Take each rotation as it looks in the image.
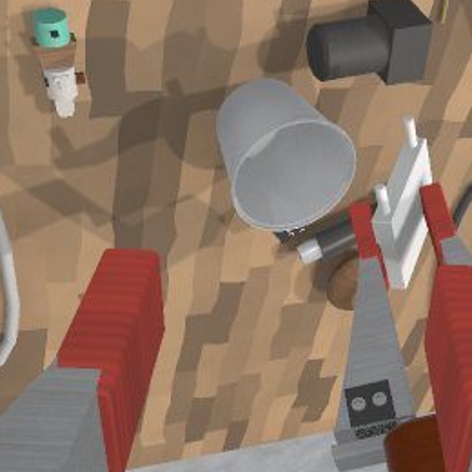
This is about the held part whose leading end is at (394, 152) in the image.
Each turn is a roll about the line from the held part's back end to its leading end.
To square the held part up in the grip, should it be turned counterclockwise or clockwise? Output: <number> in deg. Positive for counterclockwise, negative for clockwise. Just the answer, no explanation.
+28
